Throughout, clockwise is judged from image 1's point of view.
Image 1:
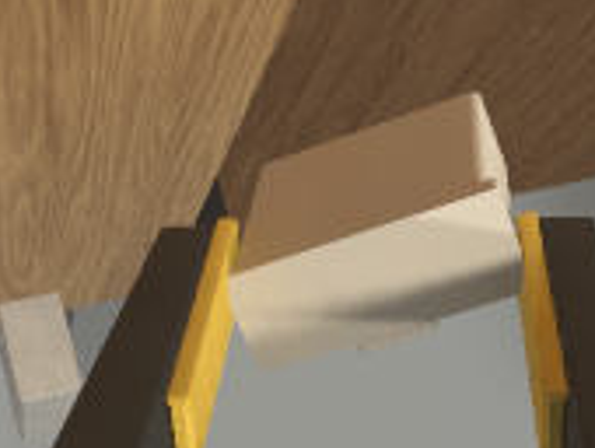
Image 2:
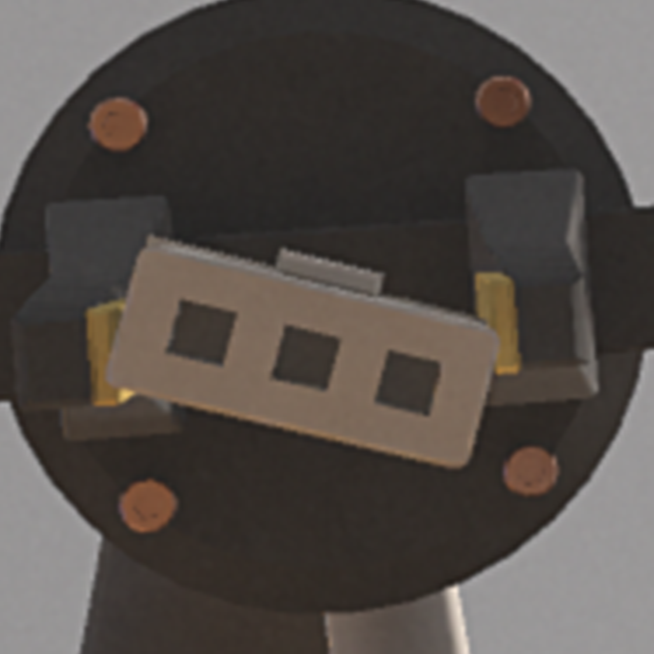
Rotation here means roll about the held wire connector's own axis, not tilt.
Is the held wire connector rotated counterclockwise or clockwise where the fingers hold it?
counterclockwise
